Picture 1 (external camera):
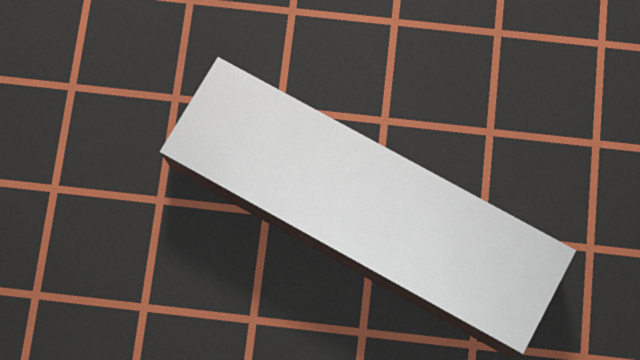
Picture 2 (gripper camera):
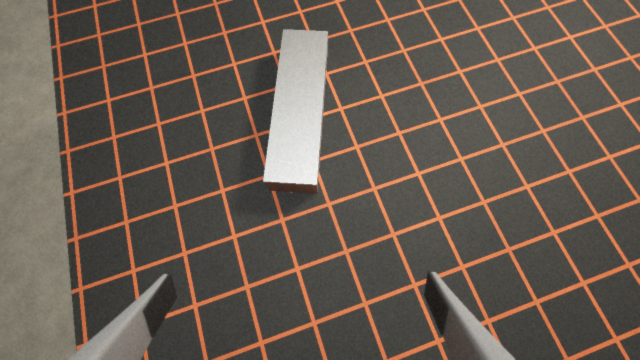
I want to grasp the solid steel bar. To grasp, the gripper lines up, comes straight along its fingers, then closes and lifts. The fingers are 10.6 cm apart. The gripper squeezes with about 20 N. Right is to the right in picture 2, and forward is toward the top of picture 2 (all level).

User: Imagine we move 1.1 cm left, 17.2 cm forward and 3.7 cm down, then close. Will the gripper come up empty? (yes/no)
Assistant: yes

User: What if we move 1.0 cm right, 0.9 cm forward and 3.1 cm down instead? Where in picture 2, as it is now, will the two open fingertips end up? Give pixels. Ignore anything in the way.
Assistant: [224, 265] and [424, 263]

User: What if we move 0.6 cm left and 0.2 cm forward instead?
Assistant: [161, 280] and [411, 278]

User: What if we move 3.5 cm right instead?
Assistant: [256, 285] and [509, 283]

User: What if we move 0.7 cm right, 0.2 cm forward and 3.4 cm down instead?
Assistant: [219, 279] and [418, 277]

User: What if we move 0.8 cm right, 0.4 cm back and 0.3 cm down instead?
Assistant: [193, 295] and [442, 293]

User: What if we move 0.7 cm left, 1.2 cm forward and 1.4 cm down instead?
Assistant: [176, 257] and [397, 255]

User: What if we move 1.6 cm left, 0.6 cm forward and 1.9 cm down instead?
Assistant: [161, 270] and [377, 268]

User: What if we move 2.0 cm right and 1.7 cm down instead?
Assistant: [232, 283] and [455, 281]
